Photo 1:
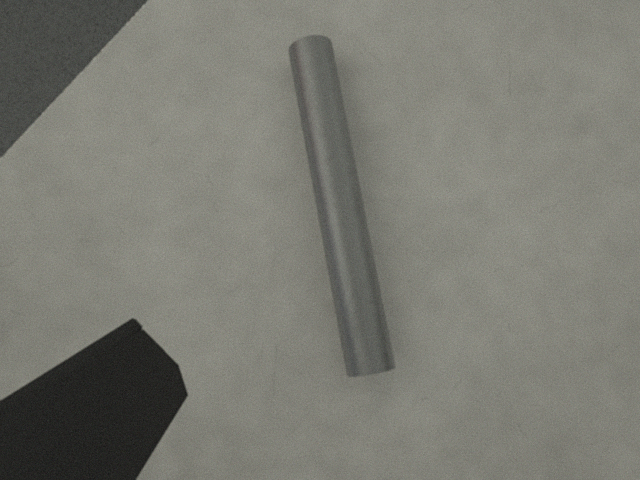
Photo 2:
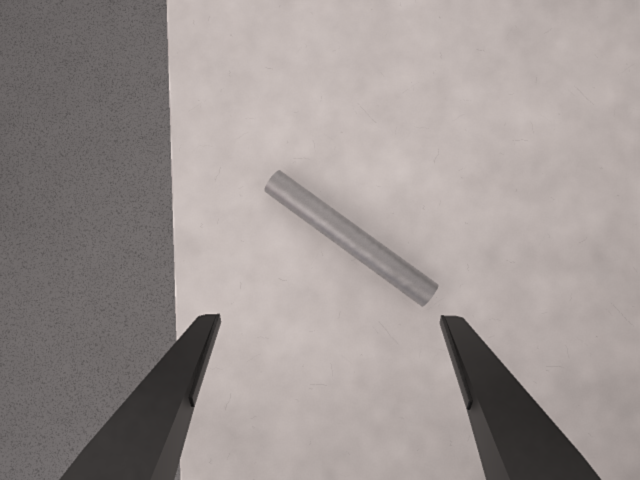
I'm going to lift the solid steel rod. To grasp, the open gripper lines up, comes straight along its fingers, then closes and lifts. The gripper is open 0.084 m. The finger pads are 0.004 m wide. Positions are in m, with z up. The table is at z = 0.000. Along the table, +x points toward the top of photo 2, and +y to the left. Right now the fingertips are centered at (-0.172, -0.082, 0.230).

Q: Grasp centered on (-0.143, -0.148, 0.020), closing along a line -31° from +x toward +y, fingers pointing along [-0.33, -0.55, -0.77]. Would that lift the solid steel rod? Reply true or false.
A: false
